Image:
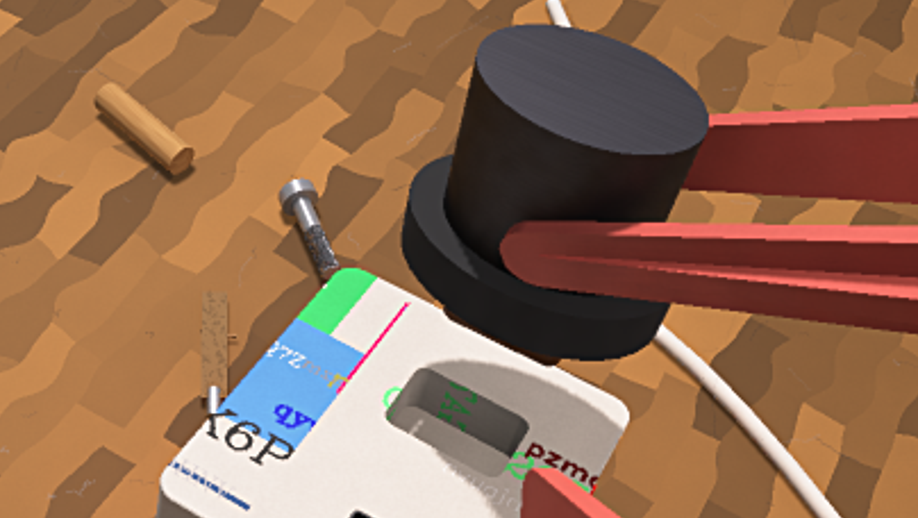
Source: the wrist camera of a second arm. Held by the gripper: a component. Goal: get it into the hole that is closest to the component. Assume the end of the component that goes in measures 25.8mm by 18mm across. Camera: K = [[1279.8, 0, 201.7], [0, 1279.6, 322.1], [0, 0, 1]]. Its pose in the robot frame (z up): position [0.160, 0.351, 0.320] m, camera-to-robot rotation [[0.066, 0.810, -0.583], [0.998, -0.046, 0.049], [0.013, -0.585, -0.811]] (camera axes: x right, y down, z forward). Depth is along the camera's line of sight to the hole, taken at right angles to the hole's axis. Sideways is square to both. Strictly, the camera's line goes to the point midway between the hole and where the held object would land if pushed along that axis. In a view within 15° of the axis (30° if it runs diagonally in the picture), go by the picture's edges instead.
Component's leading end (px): (514, 314)
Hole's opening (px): (457, 420)
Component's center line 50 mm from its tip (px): (569, 148)
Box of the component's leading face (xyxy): [442, 261, 586, 370]
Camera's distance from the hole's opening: 28.1 cm
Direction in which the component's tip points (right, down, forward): [0.01, 0.57, 0.82]
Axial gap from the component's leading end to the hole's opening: 24 mm
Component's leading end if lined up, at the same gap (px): (485, 347)
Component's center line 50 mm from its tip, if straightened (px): (590, 122)
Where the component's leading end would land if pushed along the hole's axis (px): (484, 387)
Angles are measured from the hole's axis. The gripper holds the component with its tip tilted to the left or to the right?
The tip is tilted to the right.
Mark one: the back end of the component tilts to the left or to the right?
left
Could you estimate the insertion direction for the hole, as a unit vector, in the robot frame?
[0.12, -0.09, -0.99]
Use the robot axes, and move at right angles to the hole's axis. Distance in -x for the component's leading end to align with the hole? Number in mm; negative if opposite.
-9
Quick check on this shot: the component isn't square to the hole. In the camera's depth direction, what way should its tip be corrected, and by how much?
Toward the camera, 10°
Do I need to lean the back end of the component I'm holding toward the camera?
No.
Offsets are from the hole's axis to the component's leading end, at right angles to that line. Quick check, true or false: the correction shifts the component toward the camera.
True
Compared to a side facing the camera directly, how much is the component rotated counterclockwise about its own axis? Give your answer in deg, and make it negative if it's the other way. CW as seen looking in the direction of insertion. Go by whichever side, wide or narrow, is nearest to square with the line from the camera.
-10
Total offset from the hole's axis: 13 mm
